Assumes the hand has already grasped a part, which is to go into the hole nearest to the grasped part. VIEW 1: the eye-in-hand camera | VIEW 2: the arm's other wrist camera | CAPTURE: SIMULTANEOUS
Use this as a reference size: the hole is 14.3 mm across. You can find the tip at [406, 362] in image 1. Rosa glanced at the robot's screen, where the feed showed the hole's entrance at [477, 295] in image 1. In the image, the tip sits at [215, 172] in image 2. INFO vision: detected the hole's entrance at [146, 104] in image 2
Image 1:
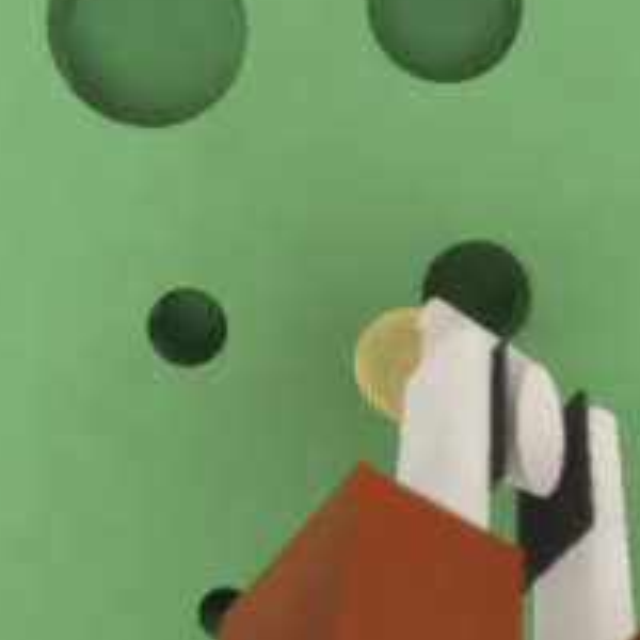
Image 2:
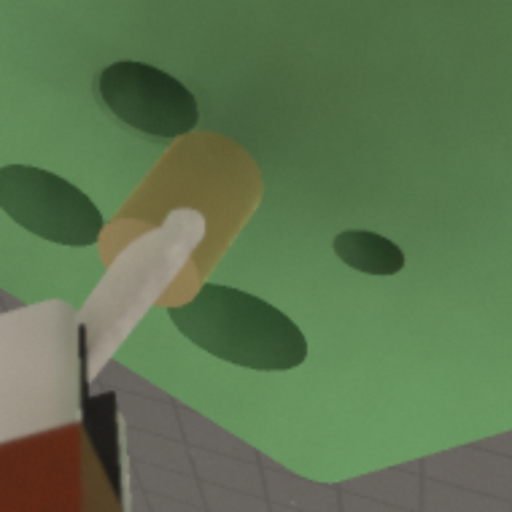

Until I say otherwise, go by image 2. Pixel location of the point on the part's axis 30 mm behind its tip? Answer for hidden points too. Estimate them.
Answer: [98, 329]
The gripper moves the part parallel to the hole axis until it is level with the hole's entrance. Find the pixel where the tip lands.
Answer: [237, 125]
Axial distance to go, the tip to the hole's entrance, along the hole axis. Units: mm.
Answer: 8.1 mm
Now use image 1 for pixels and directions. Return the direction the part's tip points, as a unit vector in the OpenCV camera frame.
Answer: [-0.33, -0.19, 0.93]
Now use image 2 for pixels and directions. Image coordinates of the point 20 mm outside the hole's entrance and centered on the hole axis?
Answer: [85, 219]
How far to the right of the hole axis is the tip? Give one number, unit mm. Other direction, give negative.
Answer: 11.9
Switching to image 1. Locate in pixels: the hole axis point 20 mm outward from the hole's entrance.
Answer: [497, 294]
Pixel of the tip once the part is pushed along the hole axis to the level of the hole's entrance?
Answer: [401, 359]
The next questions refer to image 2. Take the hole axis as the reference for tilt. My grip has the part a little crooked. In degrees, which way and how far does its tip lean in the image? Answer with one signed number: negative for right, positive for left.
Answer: -9°
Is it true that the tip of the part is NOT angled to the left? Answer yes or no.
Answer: yes
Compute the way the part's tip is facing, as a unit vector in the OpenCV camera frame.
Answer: [0.51, -0.63, 0.58]
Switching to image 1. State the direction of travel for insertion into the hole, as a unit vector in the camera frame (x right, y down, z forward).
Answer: [-0.14, -0.09, 0.99]
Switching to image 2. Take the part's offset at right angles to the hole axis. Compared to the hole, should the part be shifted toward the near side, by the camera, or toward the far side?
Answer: Toward the far side, 4.6 mm.
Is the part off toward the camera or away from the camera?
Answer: toward the camera
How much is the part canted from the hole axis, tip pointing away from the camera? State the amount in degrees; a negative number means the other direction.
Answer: 9
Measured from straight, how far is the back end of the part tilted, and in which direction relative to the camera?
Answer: 9°, toward the camera
